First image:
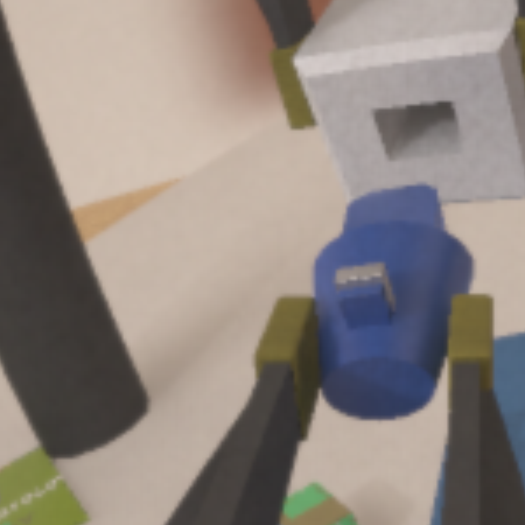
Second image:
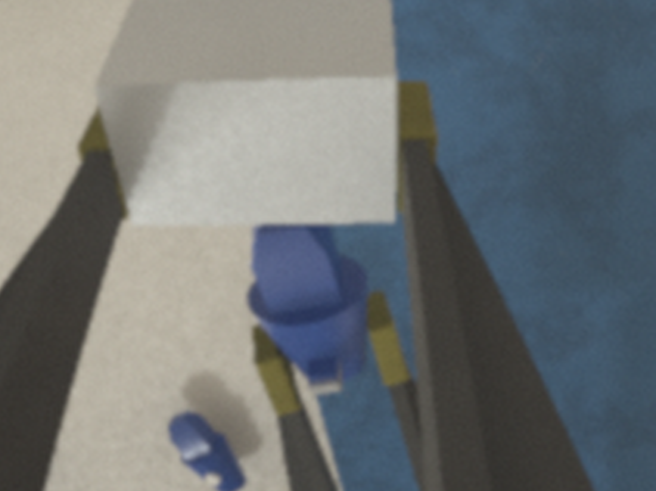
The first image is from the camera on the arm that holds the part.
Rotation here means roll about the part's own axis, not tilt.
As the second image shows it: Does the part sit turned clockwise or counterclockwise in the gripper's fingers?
Clockwise
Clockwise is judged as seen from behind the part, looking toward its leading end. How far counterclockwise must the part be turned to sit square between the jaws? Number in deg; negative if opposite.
-9
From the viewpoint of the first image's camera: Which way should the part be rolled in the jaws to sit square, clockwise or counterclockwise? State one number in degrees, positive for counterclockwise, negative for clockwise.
-9
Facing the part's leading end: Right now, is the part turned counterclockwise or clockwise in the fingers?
Clockwise
